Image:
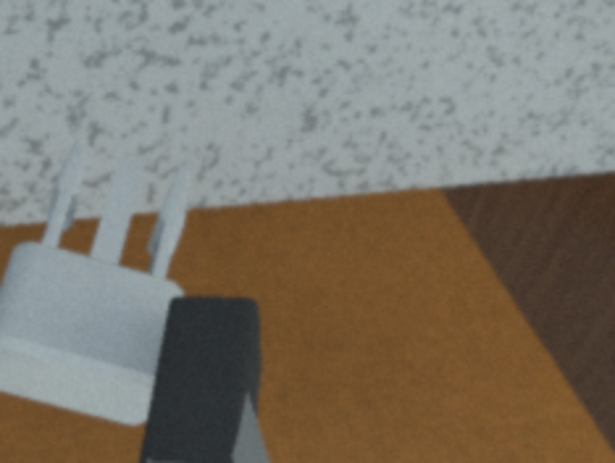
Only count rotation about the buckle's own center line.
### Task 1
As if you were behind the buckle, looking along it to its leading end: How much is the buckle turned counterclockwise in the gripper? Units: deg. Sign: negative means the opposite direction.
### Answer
-19

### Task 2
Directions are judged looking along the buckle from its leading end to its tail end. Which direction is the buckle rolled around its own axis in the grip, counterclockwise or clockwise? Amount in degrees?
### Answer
19 degrees counterclockwise

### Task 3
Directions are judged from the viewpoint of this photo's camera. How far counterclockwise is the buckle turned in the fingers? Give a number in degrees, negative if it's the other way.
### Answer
-19
